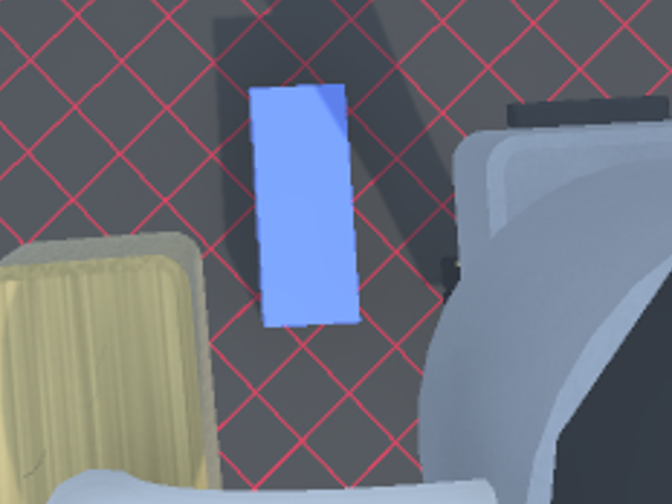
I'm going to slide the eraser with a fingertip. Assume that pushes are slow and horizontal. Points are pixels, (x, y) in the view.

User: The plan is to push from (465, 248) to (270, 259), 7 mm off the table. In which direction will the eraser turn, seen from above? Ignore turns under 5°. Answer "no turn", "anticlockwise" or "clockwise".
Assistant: clockwise
